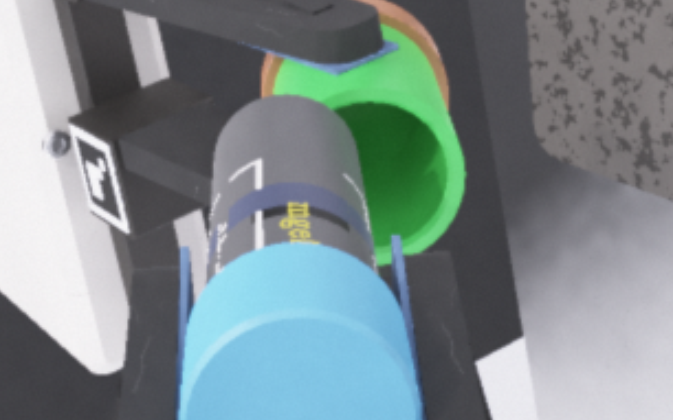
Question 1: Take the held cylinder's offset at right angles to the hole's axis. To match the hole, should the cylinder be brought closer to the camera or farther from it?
Farther
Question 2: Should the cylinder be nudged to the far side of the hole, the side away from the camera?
Yes
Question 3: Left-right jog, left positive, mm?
-9.2 mm
